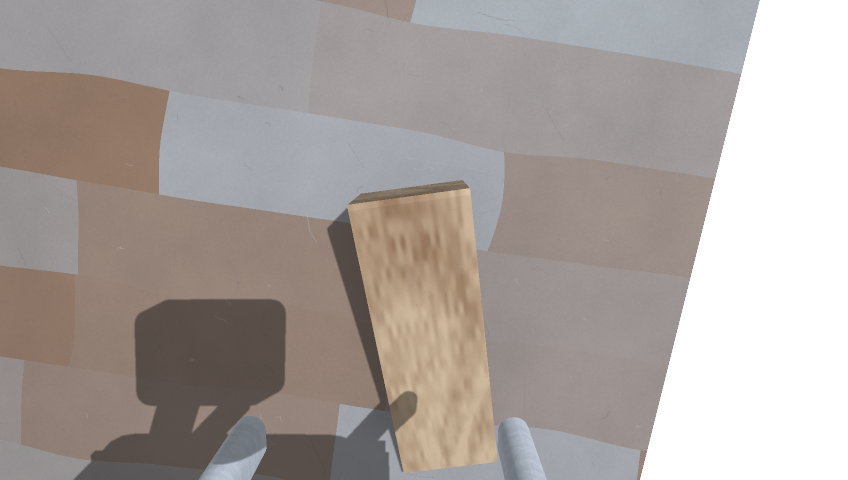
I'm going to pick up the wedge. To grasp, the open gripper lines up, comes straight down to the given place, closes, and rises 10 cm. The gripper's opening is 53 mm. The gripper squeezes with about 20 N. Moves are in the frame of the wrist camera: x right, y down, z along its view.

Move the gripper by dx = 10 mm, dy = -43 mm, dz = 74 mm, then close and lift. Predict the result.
It's held firmly, and lifts cleanly.

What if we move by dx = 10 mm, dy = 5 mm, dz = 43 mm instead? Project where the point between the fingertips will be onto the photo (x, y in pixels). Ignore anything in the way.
(424, 402)

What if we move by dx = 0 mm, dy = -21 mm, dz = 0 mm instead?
(382, 343)

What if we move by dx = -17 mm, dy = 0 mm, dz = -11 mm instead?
(296, 455)

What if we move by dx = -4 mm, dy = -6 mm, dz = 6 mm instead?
(366, 402)
